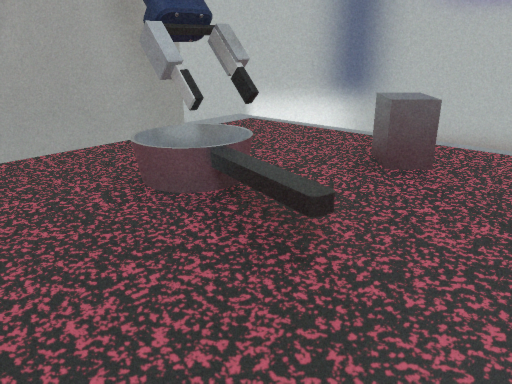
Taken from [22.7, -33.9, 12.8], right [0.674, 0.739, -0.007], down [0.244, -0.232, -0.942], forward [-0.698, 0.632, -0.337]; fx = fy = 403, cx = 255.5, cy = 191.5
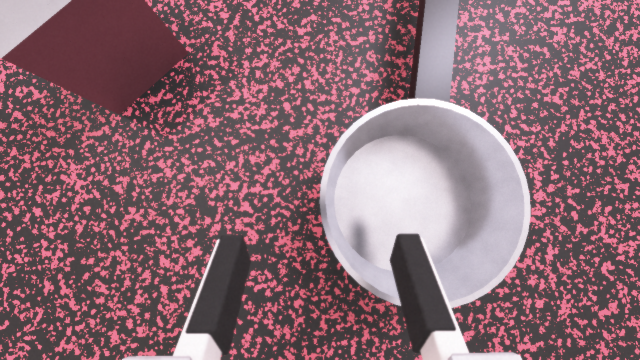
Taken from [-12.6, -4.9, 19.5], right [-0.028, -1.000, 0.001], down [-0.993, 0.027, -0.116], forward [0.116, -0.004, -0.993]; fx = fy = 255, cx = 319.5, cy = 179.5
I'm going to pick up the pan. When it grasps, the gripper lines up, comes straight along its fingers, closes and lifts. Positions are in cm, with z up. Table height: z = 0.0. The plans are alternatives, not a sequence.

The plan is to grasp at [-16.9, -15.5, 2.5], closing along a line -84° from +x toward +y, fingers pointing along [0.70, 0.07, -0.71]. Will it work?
No

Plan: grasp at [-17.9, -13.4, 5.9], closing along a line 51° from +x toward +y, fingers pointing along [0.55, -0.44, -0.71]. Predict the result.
The fingers miss it, and close on air.

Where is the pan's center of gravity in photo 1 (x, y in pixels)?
[199, 162]
